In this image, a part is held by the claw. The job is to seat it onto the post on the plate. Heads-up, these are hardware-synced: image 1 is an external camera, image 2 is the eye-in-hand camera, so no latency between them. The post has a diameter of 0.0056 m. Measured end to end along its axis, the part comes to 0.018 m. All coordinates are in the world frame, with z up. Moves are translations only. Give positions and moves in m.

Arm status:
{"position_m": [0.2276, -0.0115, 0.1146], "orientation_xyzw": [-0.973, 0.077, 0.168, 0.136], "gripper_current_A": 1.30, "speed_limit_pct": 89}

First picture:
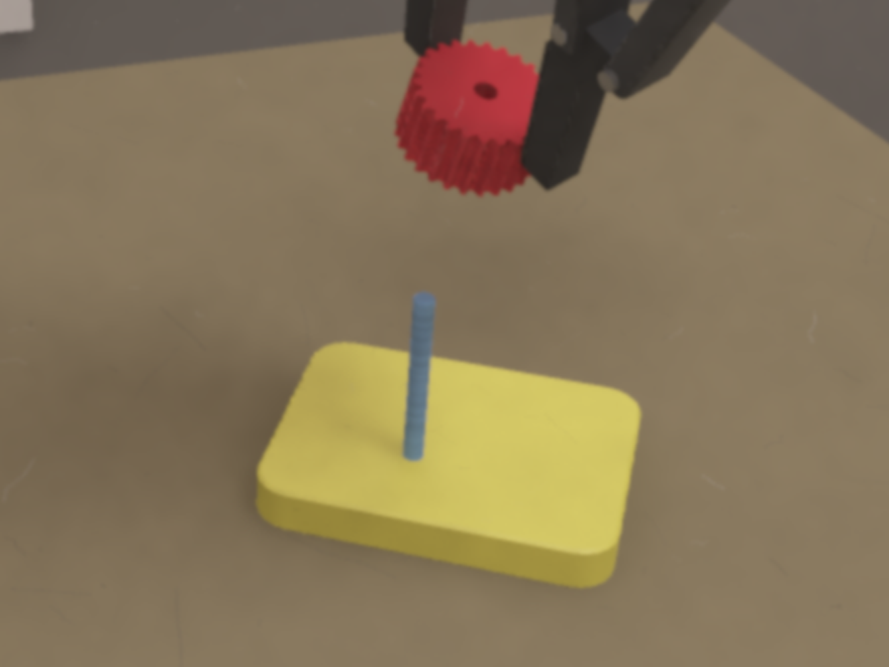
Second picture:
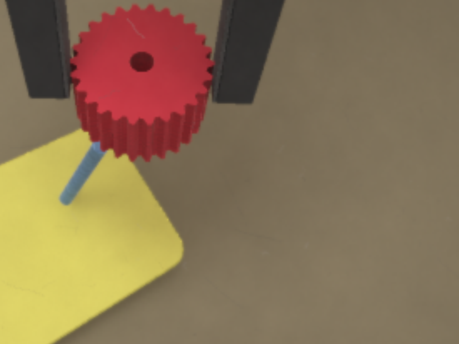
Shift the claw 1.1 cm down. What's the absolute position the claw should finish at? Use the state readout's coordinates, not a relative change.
[0.2276, -0.0115, 0.1036]
